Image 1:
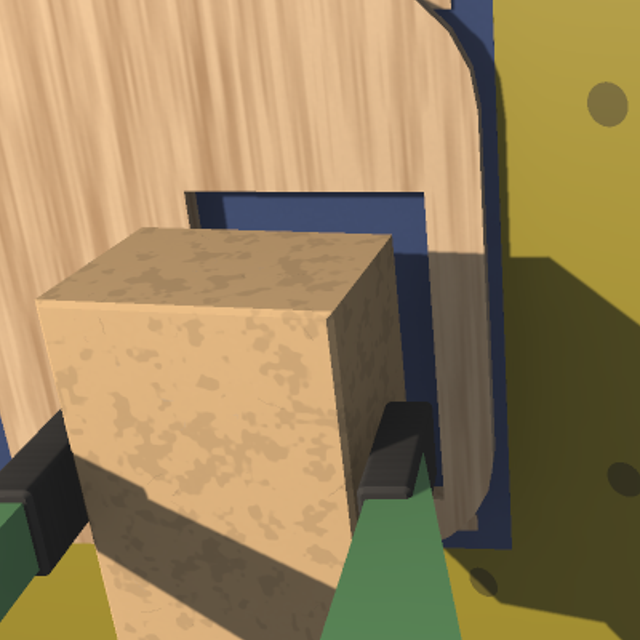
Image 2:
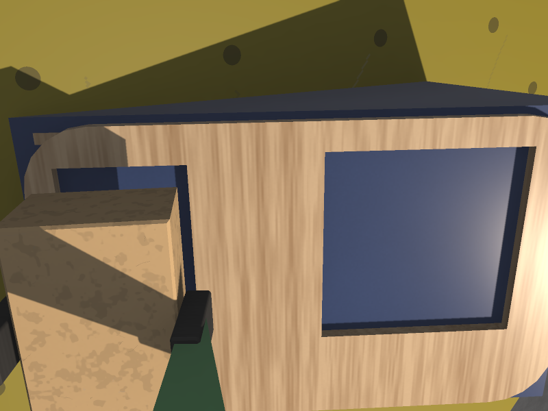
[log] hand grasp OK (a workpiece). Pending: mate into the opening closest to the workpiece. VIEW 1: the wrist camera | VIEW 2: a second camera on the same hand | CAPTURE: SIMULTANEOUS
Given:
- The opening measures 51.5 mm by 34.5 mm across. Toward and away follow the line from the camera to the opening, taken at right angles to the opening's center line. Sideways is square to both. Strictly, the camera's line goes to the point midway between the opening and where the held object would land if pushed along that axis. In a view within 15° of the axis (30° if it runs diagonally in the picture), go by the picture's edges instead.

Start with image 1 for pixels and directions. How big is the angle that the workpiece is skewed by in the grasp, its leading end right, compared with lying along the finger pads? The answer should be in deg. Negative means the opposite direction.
6.8
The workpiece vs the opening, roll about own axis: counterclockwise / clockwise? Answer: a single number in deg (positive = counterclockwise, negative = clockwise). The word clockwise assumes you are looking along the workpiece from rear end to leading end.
0.0
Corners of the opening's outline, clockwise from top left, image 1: (183, 191), (424, 192), (444, 499), (233, 494)
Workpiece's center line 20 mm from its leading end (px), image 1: (225, 490)
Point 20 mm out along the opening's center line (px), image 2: (112, 294)
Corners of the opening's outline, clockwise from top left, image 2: (51, 168), (186, 165), (199, 335), (80, 340)
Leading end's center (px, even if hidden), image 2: (118, 285)
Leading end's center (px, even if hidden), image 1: (290, 400)
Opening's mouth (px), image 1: (321, 354)
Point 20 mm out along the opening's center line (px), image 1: (278, 426)
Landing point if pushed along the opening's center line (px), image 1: (321, 350)
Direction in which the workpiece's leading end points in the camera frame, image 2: [-0.11, -0.32, 0.94]
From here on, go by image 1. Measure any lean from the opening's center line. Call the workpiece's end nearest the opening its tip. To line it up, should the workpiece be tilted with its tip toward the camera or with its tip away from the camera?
Tilt it 2.7° with its tip away from the camera.
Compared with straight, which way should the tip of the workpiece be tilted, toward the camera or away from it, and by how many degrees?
Away from the camera, 2.7°
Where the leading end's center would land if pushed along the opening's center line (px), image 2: (130, 259)
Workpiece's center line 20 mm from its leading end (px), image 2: (101, 330)
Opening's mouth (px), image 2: (130, 257)
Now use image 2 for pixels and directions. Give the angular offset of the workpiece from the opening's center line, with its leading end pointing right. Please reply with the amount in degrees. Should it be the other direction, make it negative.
-2.8
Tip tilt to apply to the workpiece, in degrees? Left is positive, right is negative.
-2.8°
